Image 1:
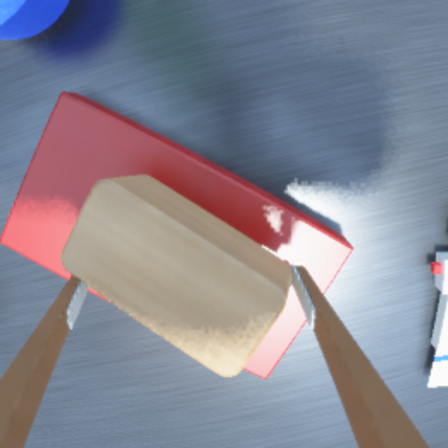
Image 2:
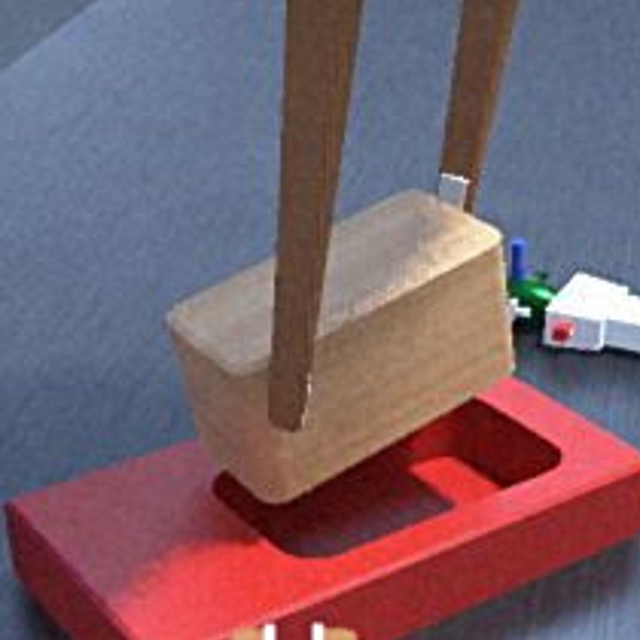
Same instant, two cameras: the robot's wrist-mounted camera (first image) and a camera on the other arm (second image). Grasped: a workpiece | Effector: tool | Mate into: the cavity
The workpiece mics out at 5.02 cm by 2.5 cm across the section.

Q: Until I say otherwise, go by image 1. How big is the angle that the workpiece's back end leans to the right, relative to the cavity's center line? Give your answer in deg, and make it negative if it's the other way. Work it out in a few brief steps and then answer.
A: Leading end at (195, 256)
20 mm back along its center line: (173, 273)
If it were straight, that would be at (189, 282)
The difference has a component of 17.6 px to the left
At about 4.32 px/mm, that's 17.6 / 4.32 = 4.1 mm
Its back end leans asin(4.1 / 20) = 12° that way, so its leading end points to the right
Answer: -12
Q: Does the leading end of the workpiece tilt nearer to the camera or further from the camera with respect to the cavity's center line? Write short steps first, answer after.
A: Leading end at (195, 256)
20 mm back along its center line: (173, 273)
If it were straight, that would be at (189, 282)
The difference has a component of 4.7 px nearer to the camera
At about 4.03 px/mm, that's 4.7 / 4.03 = 1.2 mm
Its back end leans asin(1.2 / 20) = 3° that way, so its leading end points further from the camera
Answer: further
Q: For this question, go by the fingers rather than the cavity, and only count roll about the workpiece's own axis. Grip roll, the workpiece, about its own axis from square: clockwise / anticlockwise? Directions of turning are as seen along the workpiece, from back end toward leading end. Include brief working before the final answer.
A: Across its leading end, its midline runs from (122, 209) to (270, 304)
Square in the fingers, that would run from (113, 251) to (284, 261)
So it's rolled about 30° clockwise
Answer: clockwise
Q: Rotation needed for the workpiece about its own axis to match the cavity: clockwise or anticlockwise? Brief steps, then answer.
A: Across its leading end, its midline runs from (122, 209) to (270, 304)
Matched to the cavity, that would run from (121, 211) to (271, 302)
So it's rolled about 2° clockwise
Answer: anticlockwise
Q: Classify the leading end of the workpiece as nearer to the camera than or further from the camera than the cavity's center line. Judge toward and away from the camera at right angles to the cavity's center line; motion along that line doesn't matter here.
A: nearer
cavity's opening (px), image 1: (192, 268)
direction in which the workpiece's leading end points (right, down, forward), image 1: [0.26, -0.18, 0.95]
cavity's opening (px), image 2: (389, 469)
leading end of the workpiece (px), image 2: (359, 409)
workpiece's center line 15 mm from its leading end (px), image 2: (344, 333)
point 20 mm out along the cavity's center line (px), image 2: (393, 362)
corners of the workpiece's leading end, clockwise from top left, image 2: (203, 445), (433, 320), (516, 372), (275, 508)
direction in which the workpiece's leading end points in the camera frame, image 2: [0.19, 0.73, 0.66]
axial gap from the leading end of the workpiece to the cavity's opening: 9.2 mm
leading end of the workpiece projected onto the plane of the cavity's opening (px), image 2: (358, 456)
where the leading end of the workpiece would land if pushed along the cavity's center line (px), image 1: (197, 246)
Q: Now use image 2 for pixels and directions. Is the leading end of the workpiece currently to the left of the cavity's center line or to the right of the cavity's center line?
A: left
